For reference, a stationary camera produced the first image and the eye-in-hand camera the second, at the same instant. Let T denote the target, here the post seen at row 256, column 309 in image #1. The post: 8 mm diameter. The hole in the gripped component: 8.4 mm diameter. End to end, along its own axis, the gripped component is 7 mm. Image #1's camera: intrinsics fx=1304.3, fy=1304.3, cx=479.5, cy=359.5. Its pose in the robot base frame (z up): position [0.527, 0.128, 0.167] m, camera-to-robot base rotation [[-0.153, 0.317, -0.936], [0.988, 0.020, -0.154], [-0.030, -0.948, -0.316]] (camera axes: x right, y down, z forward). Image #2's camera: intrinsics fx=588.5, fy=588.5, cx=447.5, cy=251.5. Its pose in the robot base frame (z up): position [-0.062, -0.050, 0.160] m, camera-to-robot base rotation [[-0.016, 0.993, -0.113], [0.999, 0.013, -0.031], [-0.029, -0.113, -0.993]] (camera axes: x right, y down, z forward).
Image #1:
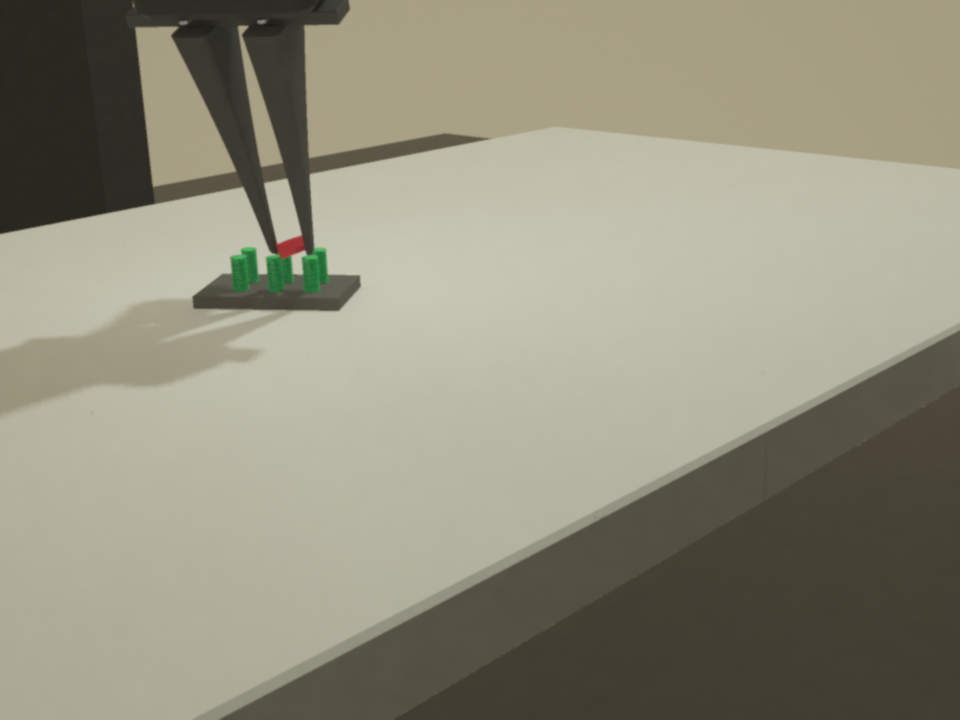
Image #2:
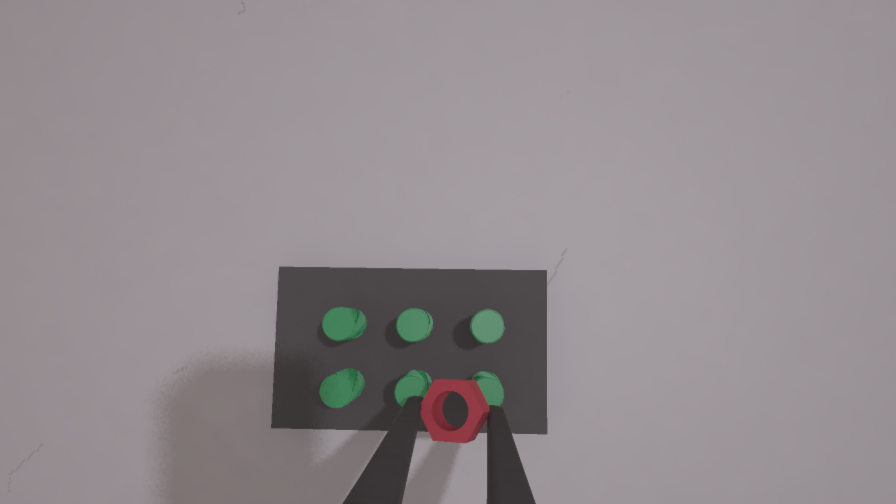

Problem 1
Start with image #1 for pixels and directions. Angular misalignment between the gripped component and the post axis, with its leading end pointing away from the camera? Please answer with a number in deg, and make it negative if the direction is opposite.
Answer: -10

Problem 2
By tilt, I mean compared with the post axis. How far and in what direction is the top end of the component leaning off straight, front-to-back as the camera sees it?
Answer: 10° away from the camera

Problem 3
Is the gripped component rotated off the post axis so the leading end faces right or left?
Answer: right

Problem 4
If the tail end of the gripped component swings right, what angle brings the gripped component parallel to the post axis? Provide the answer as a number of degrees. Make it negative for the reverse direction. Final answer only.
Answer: 16

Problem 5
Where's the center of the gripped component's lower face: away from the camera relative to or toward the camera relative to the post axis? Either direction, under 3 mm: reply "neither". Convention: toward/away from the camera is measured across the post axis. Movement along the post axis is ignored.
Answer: neither

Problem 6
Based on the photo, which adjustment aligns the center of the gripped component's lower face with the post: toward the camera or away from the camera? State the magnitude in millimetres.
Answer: 1.1 mm away
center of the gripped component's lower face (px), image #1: (294, 253)
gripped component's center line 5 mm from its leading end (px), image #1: (290, 243)
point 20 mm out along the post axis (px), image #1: (306, 214)
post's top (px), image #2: (487, 394)
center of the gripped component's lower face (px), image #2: (459, 408)
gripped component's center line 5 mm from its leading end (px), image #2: (452, 410)
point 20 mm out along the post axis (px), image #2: (490, 407)
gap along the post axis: 2.3 mm
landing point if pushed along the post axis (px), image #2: (460, 407)
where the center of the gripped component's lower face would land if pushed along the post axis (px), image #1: (294, 258)
